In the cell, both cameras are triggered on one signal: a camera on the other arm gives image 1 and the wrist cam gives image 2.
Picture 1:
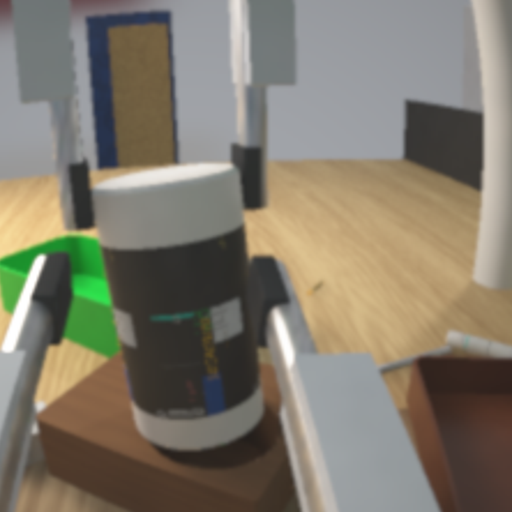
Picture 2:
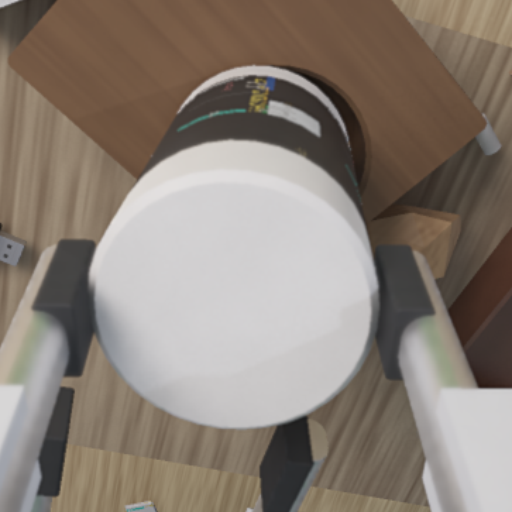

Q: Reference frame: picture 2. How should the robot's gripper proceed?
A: Tilt the gripped component's tail end 3° right and 6° farther from the camera, pivoting on its leading end. Move the gripped component 6.0 mm right and 4.0 mm farther from the camera. Then push it straight in.
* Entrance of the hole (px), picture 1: (214, 423)
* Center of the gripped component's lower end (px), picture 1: (200, 414)
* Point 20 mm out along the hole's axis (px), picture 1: (213, 390)
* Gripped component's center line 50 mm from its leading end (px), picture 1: (186, 323)
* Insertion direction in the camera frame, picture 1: [0.05, 0.90, 0.42]
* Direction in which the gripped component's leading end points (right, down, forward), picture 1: [0.14, 0.93, 0.35]
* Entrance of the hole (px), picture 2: (276, 162)
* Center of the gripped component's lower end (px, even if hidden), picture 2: (258, 158)
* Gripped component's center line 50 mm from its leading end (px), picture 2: (250, 206)
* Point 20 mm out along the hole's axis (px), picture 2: (278, 185)
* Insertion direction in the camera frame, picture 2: [-0.04, -0.56, 0.83]
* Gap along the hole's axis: 4.9 mm
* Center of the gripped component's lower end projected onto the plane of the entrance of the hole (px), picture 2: (258, 153)
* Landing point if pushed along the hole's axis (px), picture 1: (200, 421)
